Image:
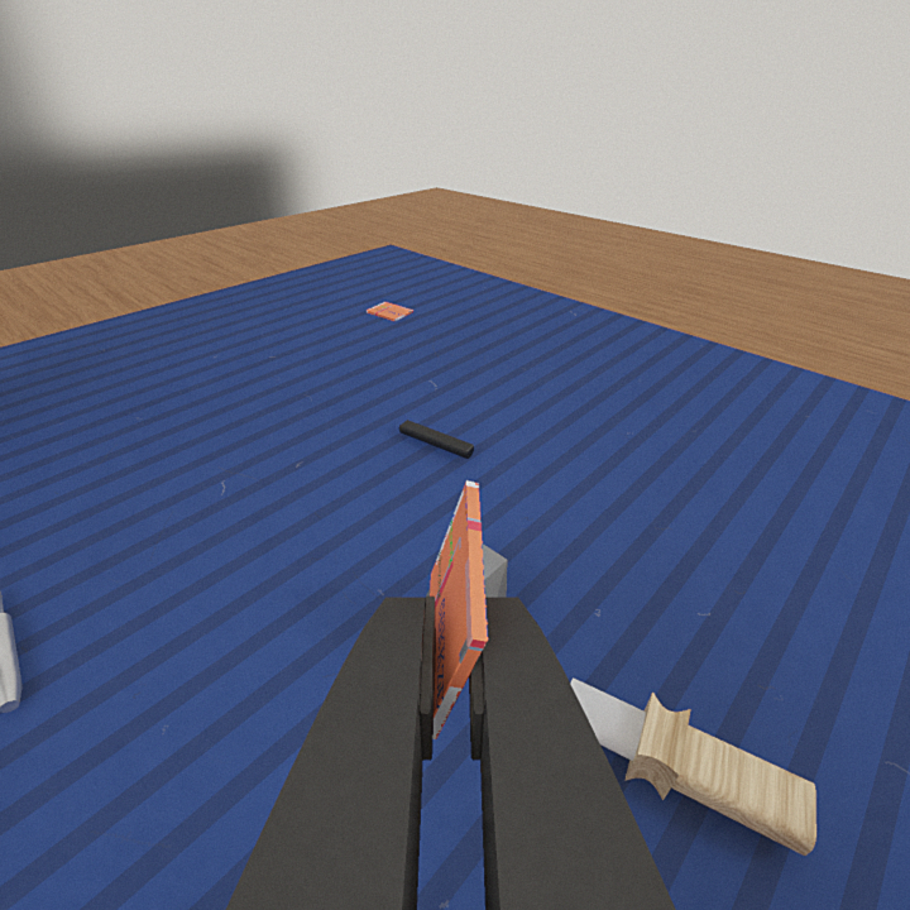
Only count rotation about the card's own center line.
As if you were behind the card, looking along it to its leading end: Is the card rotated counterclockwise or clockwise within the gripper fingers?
Clockwise

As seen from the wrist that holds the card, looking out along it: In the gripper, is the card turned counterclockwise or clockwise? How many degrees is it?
Clockwise, 16°

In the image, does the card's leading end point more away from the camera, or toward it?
Away

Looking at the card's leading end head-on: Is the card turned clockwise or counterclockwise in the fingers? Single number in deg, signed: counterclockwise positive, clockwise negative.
+16
